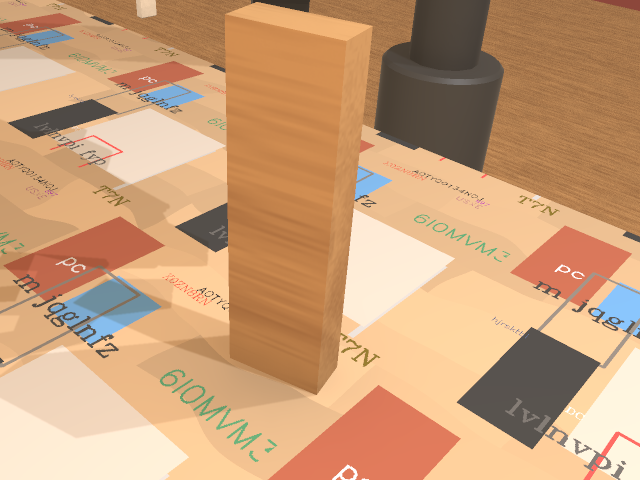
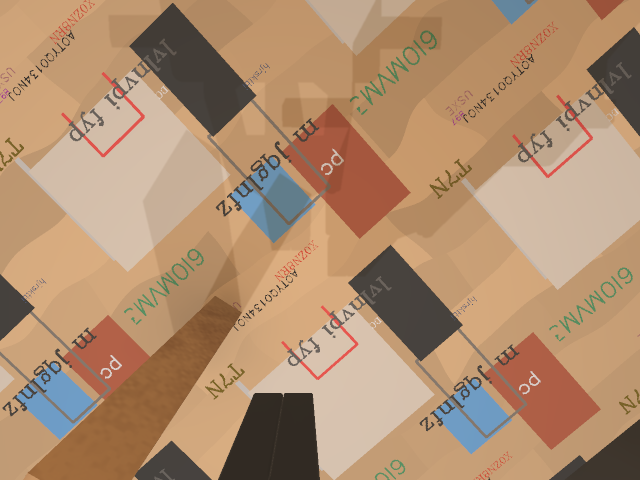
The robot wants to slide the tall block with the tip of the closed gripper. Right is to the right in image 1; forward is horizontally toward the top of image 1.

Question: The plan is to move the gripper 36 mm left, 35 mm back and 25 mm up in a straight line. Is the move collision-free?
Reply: Yes
